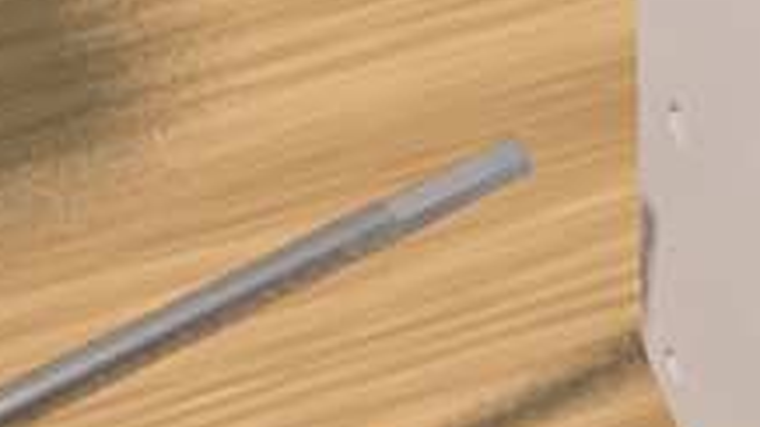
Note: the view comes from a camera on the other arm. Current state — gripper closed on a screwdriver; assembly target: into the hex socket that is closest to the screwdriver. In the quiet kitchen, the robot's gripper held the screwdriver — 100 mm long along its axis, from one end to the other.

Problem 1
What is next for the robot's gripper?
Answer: Tilt the screwdriver's back end 10° up in the image and 5° away from the camera, pivoting on its tip. Turn it 12° clockwise, as seen from its back end. Move the screwdriver 1.0 mm down in the image and 0.6 mm away from the camera. Then push it straight in.
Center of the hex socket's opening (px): (677, 123)
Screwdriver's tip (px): (523, 153)
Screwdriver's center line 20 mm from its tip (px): (255, 286)
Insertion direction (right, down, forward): [0.93, -0.29, 0.23]
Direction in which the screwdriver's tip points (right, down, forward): [0.84, -0.45, 0.29]
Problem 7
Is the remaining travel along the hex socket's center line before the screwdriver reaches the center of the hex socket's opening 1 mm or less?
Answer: No
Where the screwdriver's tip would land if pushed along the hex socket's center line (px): (674, 108)
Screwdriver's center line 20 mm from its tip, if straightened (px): (233, 238)
